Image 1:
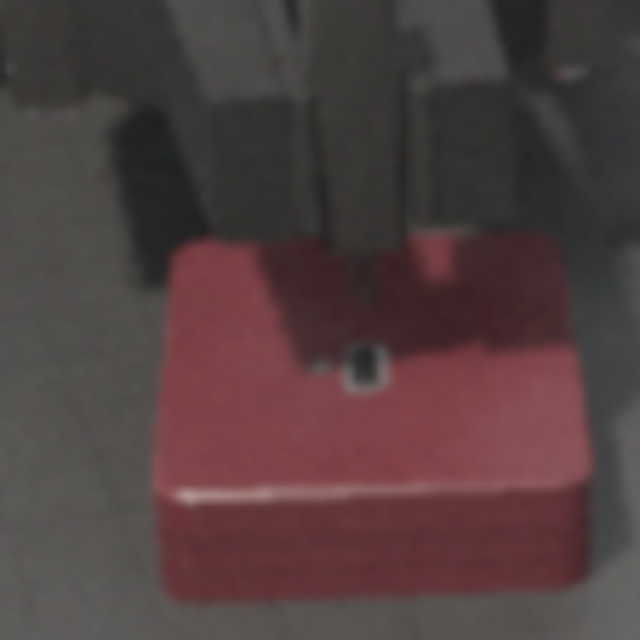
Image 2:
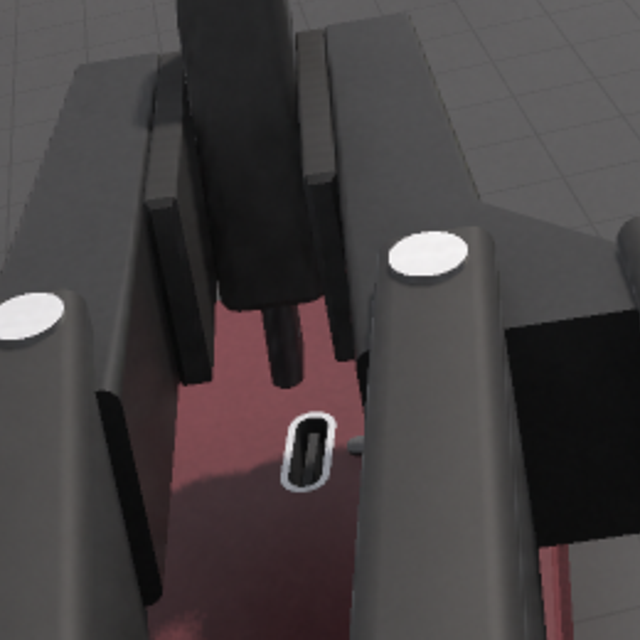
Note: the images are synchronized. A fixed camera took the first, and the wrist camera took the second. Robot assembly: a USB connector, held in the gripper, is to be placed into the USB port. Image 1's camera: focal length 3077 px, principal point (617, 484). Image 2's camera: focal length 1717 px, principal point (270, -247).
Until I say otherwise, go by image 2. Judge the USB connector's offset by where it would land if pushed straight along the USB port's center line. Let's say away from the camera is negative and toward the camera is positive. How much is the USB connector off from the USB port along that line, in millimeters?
+1 mm

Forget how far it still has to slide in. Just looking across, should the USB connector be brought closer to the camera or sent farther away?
farther away

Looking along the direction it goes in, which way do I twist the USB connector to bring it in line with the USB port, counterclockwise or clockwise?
Twist it 8° clockwise.

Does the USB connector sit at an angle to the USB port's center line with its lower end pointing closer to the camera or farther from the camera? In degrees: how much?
closer, 9°

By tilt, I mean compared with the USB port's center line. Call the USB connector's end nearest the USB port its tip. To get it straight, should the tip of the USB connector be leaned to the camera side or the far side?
Lean it 9° to the far side.
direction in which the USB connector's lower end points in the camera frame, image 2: [0.15, 0.98, 0.10]
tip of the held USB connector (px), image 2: (288, 365)
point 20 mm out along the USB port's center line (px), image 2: (267, 233)
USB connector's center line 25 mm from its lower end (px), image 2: (241, 58)
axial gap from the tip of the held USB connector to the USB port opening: 0.9 cm
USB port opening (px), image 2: (308, 451)
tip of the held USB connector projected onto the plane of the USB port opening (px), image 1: (364, 362)
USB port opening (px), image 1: (364, 367)
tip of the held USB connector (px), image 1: (361, 281)
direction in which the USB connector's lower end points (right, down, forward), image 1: [-0.02, 0.76, 0.65]

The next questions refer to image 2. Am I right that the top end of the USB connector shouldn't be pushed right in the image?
Yes

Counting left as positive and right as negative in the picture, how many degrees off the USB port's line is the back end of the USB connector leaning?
-2°
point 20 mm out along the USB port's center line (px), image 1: (356, 183)
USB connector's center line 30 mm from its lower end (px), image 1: (349, 15)
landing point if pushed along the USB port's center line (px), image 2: (306, 460)
